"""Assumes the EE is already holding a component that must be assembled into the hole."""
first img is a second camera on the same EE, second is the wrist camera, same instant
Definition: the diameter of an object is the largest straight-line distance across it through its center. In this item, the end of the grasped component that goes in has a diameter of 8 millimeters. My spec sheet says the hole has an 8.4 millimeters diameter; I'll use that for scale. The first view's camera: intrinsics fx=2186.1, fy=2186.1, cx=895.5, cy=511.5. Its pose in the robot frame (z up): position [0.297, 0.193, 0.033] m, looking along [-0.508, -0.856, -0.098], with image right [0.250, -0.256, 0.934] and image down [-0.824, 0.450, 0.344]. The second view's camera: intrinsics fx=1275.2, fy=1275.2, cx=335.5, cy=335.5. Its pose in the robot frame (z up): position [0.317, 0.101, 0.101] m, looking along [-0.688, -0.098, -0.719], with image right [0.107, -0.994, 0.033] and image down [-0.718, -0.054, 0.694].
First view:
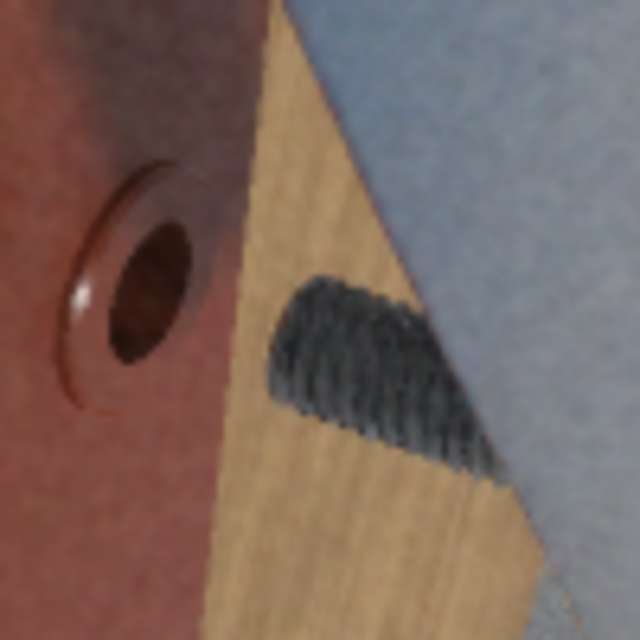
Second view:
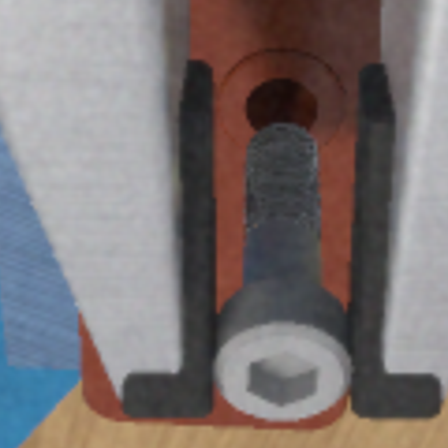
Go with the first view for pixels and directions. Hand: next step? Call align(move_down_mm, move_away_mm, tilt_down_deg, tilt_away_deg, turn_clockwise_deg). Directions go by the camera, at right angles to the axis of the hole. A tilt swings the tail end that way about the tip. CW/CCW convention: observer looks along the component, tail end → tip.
align(0.5, 0.3, 0, 0, 0)
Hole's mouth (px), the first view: (151, 293)
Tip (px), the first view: (299, 338)
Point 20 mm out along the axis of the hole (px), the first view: (481, 415)
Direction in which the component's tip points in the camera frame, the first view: [-0.93, -0.34, 0.10]
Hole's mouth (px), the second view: (281, 109)
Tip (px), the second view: (282, 151)
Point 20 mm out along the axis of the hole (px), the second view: (282, 220)
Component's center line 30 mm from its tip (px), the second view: (282, 345)
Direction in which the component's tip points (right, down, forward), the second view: [-0.03, -0.69, 0.72]
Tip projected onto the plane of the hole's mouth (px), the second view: (281, 105)
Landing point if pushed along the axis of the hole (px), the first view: (151, 283)
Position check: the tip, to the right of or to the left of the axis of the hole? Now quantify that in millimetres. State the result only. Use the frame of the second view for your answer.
0.0 mm
